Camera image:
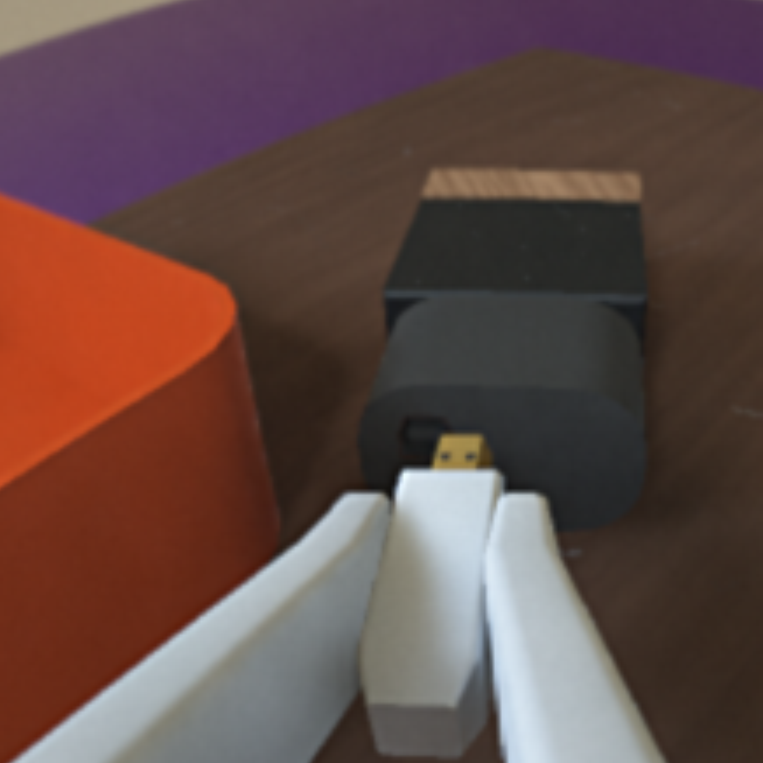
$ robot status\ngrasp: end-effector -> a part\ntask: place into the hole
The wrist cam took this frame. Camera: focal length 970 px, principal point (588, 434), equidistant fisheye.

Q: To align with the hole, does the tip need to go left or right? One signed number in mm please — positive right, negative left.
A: -6.3
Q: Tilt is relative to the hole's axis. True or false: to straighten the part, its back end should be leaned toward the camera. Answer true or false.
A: false
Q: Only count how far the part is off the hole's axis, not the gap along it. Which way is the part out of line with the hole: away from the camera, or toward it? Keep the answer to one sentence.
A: It is out of line toward the camera.
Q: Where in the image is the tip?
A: (464, 455)
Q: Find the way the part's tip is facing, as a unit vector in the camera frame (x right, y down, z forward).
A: [0.00, -0.54, 0.84]
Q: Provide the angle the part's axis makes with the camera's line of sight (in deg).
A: 35
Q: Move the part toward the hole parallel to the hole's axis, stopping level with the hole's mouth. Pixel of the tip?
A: (475, 396)
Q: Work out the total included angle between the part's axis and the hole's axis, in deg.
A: 4
